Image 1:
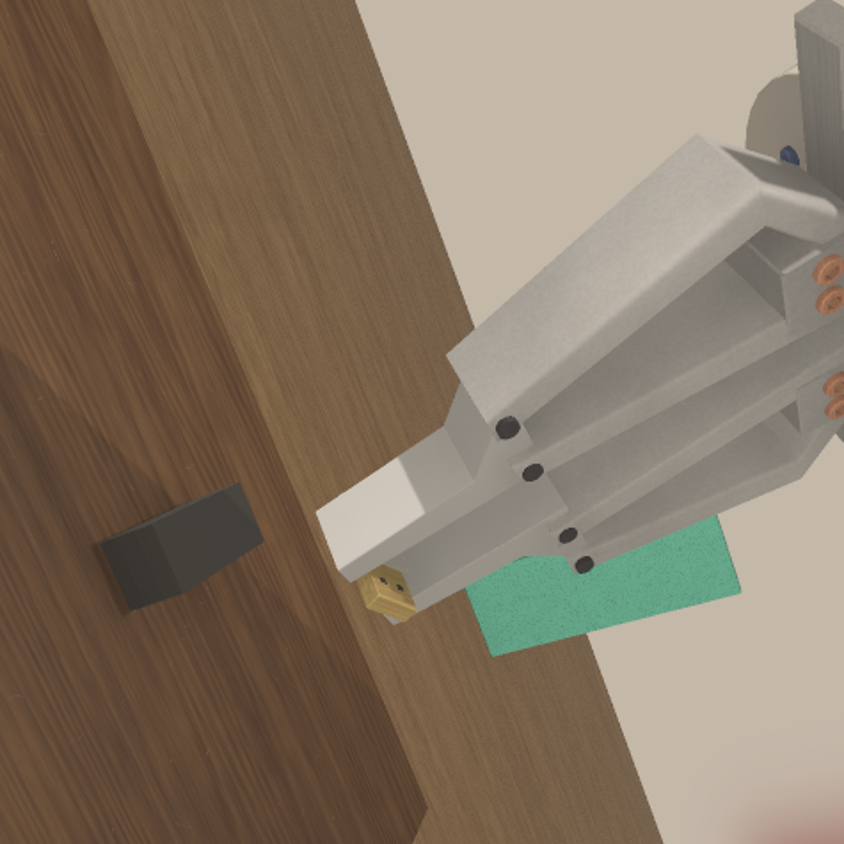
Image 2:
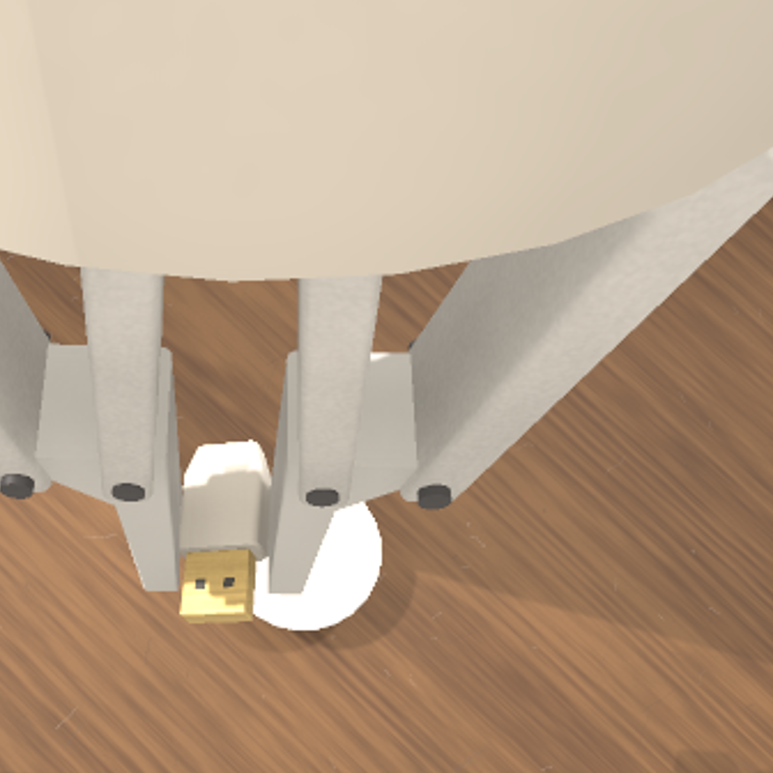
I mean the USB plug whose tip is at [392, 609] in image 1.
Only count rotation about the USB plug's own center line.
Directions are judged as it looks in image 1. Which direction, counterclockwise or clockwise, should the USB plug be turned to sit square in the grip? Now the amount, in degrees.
20° clockwise
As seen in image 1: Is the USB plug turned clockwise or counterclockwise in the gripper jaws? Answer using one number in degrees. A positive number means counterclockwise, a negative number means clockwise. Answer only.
+20
